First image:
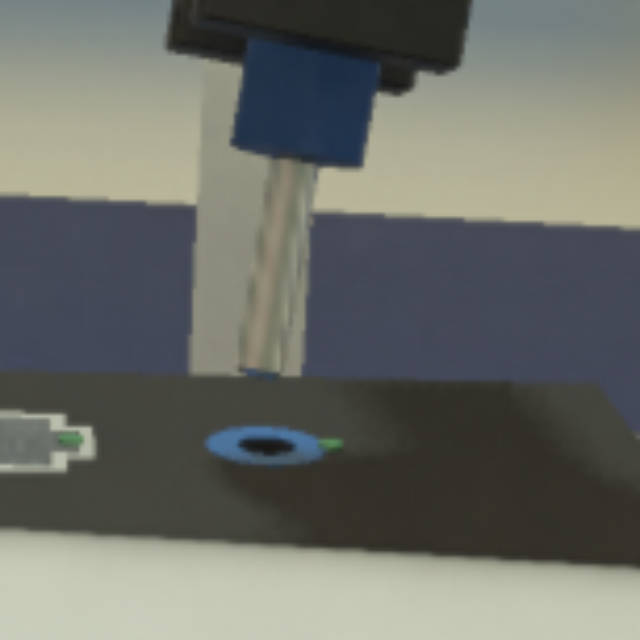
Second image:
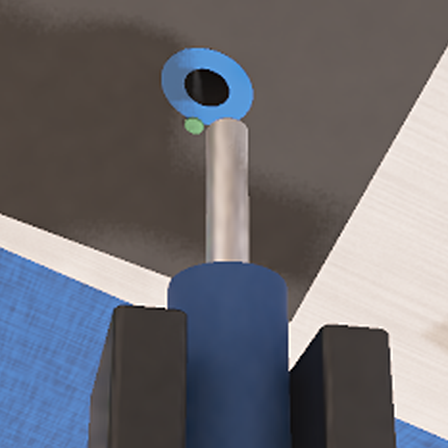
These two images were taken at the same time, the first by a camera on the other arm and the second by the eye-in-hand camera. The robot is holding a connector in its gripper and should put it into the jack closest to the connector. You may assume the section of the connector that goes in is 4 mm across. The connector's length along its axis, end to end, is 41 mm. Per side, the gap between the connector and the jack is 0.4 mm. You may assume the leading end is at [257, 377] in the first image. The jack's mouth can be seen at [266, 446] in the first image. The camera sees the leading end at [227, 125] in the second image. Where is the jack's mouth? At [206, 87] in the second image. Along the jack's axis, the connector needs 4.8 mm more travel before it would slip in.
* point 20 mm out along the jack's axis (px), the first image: [280, 200]
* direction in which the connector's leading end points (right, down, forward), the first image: [-0.17, 0.98, 0.03]
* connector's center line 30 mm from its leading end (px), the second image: [227, 413]
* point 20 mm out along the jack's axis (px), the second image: [150, 229]
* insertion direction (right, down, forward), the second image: [0.24, -0.78, 0.57]
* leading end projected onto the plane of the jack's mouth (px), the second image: [238, 94]
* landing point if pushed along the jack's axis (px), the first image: [254, 433]

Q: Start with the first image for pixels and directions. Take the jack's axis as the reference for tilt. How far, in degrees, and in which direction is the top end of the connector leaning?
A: 6.8° to the right

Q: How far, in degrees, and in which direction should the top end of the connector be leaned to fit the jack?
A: 6.8° to the left

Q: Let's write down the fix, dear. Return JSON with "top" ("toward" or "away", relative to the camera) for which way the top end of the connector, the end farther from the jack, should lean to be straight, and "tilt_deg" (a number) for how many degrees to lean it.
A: {"top": "toward", "tilt_deg": 17.7}

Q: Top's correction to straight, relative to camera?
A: 17.7° toward the camera.

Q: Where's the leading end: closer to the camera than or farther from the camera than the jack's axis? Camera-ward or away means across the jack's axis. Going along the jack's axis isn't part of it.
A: farther

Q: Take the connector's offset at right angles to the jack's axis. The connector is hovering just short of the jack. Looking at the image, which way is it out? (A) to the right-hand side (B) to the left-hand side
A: B

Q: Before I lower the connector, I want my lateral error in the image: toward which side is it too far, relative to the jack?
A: The left.
